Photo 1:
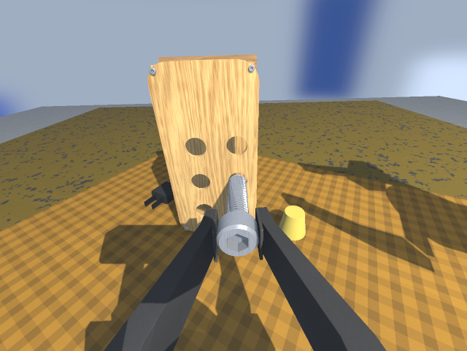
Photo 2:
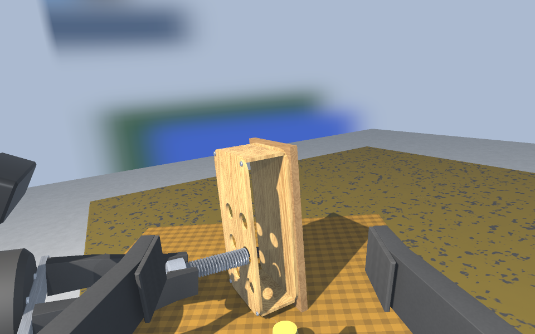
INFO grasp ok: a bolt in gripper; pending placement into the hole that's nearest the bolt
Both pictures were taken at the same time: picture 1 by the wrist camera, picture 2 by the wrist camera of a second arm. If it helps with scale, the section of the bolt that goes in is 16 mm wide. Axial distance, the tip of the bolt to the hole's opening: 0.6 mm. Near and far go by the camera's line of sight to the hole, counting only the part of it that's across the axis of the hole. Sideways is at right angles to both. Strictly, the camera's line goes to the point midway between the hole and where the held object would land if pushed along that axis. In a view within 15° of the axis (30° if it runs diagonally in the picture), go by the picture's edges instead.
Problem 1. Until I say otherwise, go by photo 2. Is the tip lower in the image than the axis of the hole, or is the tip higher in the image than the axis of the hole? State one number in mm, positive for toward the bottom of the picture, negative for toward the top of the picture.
+0.5
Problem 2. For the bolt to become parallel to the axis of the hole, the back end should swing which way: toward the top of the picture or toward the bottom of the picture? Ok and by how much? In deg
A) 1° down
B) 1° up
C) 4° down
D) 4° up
C
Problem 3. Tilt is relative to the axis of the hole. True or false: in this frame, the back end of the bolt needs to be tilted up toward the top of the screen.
False
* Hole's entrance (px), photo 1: (237, 180)
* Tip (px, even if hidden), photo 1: (237, 181)
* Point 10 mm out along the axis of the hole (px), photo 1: (238, 187)
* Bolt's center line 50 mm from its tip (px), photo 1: (237, 219)
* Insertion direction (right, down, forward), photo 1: [-0.03, -0.49, 0.87]
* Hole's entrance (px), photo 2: (246, 255)
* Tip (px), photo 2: (246, 255)
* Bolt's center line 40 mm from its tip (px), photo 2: (204, 266)
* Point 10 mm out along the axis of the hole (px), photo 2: (236, 258)
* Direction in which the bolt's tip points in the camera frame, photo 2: [0.89, -0.12, 0.44]
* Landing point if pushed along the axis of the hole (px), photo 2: (246, 255)
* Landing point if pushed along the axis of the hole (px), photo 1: (237, 181)
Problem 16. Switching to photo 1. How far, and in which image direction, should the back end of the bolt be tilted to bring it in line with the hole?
2° to the right
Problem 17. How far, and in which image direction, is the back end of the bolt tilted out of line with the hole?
2° to the left
